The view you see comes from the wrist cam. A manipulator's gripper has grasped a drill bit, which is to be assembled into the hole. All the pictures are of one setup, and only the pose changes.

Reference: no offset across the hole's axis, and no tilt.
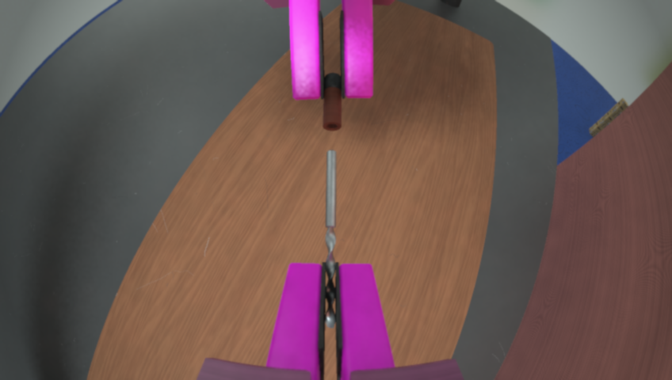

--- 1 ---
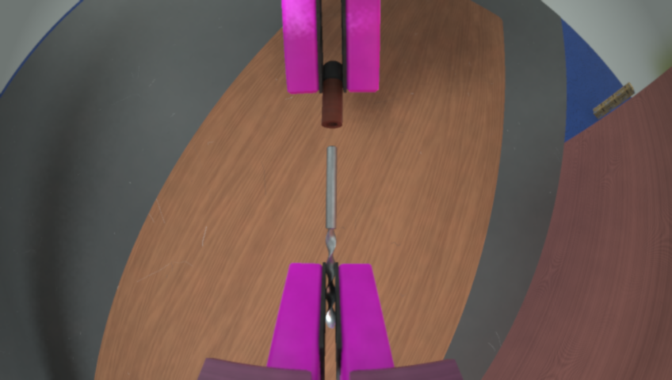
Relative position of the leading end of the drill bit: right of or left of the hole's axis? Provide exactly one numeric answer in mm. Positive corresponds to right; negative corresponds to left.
0.1

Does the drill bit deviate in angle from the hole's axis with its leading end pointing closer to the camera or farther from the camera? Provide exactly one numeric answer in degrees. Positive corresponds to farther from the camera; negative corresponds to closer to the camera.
0

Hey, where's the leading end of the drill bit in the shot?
(331, 147)

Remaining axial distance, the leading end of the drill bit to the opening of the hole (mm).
6.6 mm
